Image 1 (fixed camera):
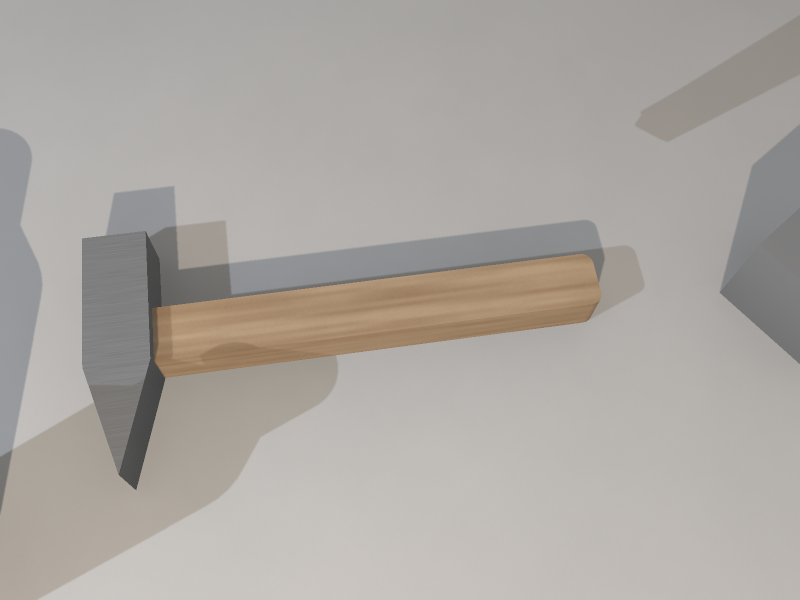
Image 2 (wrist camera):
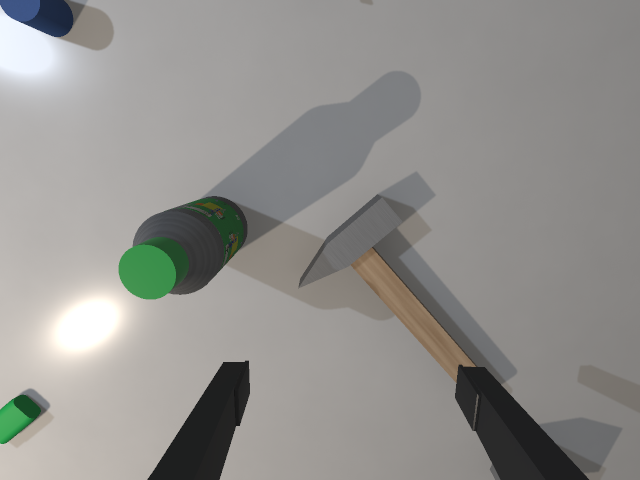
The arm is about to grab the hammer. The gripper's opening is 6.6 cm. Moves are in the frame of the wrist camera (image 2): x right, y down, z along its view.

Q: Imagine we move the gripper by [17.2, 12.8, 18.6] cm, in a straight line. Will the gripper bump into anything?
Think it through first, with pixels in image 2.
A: Path of the gripper's tip: [352, 378] to [537, 445]
Height above the table: 17.6 cm to 2.1 cm
Nothing is in the way.
Answer: No.
